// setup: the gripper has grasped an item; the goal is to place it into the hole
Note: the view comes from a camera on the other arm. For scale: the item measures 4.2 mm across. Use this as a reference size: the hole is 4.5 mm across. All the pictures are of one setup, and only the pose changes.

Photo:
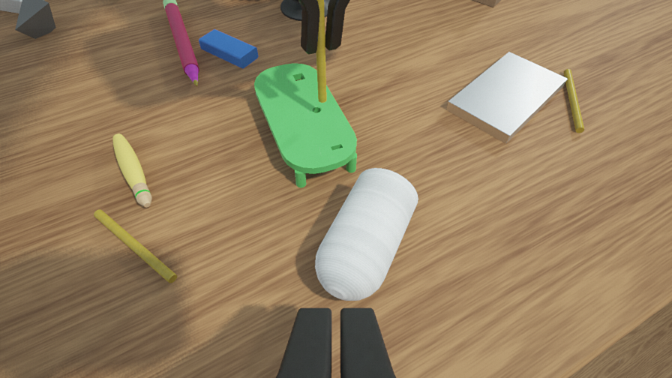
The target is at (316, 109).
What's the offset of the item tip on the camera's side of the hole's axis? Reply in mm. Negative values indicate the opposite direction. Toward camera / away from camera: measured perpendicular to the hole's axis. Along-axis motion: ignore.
4.7
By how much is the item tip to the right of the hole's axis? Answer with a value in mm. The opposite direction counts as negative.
3.2
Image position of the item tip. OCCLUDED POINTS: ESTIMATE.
(322, 99)
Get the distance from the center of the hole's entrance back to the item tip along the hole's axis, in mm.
10.1 mm

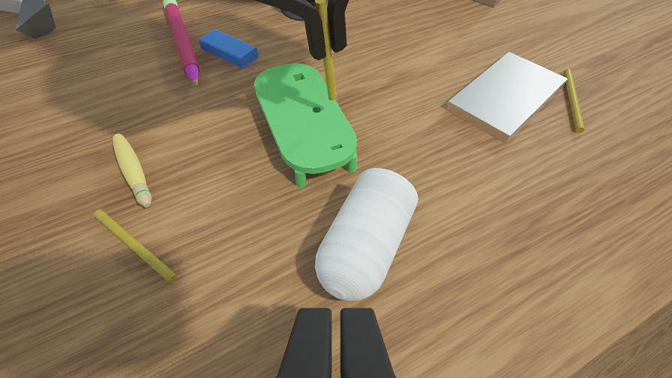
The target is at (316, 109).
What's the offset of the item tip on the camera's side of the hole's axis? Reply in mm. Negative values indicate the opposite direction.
5.1
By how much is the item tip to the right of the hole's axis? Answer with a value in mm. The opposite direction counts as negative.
8.2
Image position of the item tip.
(332, 97)
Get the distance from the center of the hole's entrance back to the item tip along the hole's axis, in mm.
11.9 mm

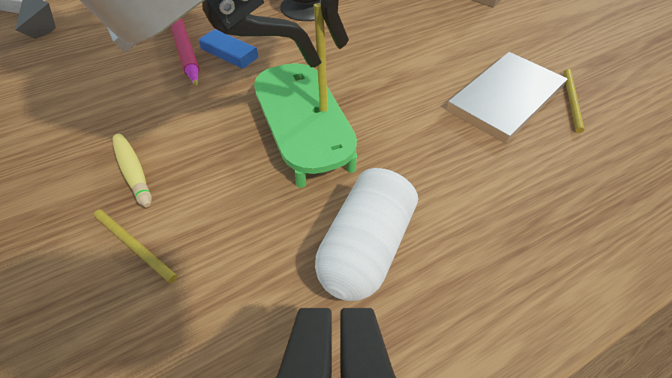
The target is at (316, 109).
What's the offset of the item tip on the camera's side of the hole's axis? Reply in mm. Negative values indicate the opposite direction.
0.5
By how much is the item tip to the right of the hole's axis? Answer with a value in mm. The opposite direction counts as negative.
3.7
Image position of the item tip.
(323, 109)
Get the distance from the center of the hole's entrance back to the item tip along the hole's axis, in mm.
0.4 mm

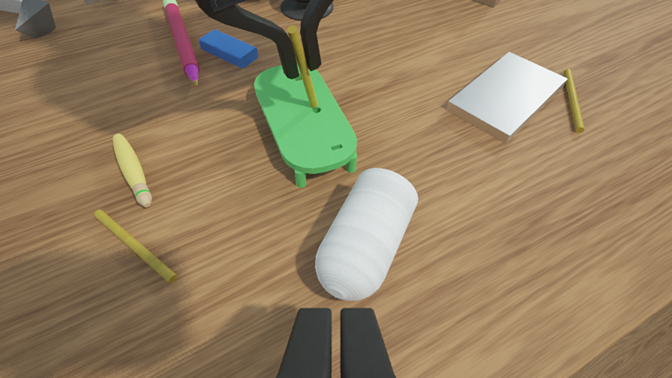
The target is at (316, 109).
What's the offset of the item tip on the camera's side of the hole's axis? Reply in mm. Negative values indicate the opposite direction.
-2.9
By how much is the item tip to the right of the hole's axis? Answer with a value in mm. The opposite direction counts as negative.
-1.2
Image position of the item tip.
(313, 104)
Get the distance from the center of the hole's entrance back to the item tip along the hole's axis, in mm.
0.7 mm

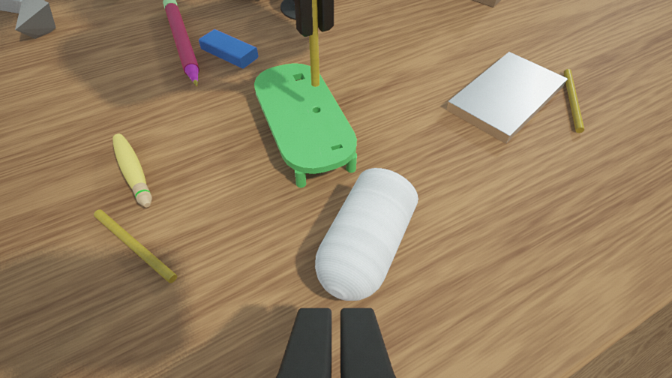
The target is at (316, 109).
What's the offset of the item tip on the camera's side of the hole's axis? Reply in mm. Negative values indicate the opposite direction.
0.0
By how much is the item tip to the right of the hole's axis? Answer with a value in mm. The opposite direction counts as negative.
0.0
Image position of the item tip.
(315, 84)
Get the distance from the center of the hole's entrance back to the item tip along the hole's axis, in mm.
16.2 mm

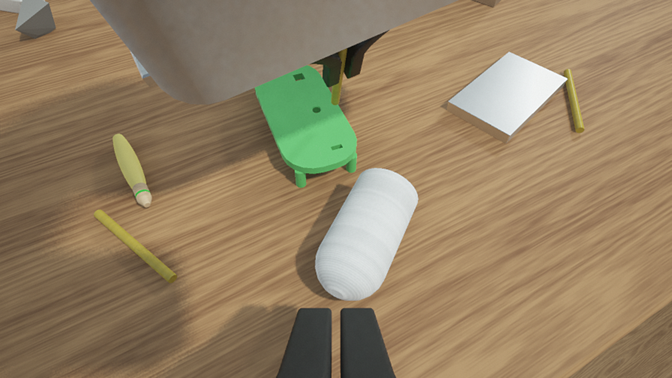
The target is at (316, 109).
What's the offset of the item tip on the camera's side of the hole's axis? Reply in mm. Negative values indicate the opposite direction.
4.4
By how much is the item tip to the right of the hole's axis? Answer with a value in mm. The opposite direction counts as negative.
9.6
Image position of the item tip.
(335, 101)
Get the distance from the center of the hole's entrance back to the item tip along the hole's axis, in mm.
8.9 mm

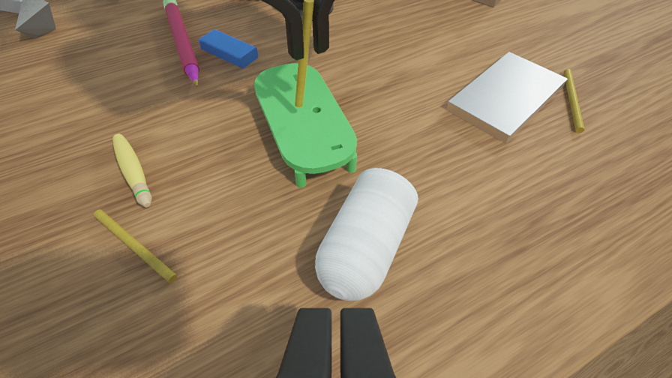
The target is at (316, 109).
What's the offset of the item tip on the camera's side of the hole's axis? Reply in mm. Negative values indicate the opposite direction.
3.7
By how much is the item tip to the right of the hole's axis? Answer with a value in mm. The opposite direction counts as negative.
-8.9
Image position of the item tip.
(298, 105)
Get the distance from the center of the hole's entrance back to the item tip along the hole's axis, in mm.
6.6 mm

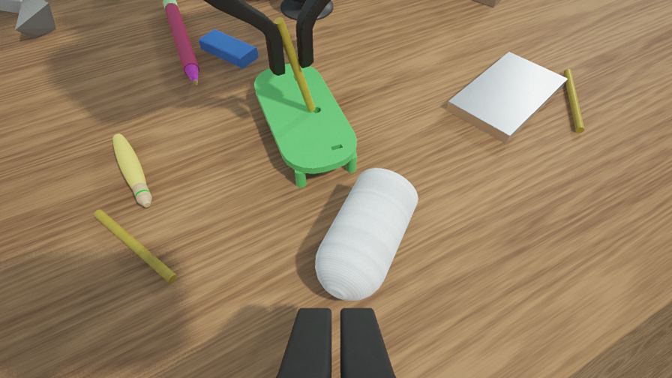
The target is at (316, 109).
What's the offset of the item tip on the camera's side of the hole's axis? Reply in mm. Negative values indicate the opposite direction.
1.3
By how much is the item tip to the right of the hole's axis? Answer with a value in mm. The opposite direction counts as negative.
-2.6
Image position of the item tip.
(311, 108)
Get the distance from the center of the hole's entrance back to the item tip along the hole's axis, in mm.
1.8 mm
